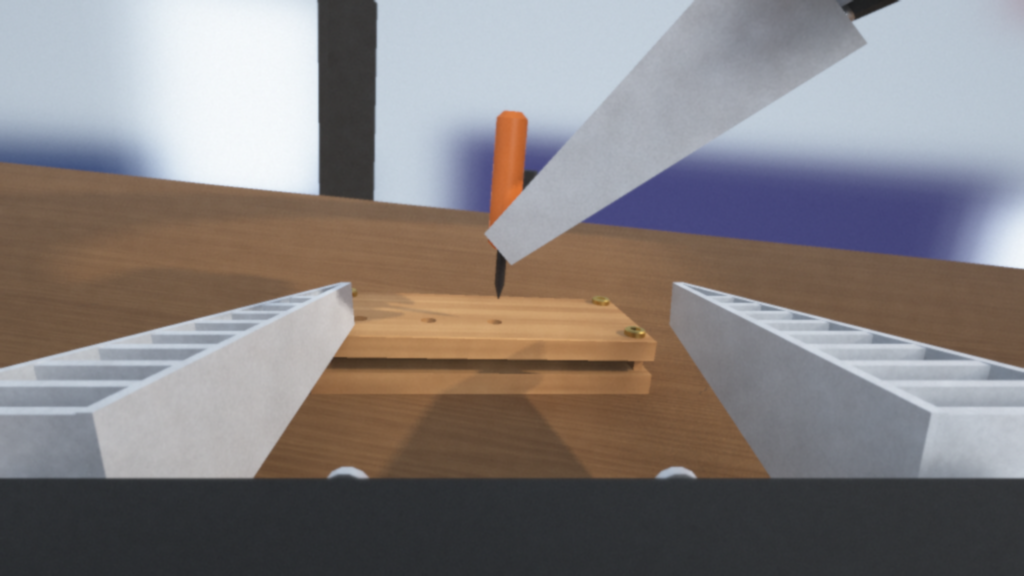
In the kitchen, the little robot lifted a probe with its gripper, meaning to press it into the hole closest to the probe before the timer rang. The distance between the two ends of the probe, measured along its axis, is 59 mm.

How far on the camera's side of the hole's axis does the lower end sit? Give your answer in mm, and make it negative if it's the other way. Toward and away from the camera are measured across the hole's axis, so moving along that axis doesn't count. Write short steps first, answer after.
Lower end at (498,298), hole at (494,321)
Gap along the axis ≈ 8.1 mm
Pushed straight in, it lands at (496,322)
Its miss has a component of 0.1 px nearer to the camera
Scale that way ≈ 0.97 px/mm
Offset = 0.1 / 0.97 = 0.1 mm
=> +0.1

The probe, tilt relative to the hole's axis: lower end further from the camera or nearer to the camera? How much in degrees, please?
0°

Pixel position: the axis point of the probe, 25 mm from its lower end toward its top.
(504,222)

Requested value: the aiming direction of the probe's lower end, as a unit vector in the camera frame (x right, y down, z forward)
[-0.08, 0.96, 0.26]

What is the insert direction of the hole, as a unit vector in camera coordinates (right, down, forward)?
[-0.08, 0.96, 0.26]

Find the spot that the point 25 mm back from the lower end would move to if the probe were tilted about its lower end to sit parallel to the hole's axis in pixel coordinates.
(504,222)

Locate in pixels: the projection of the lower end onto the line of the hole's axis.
(496,298)
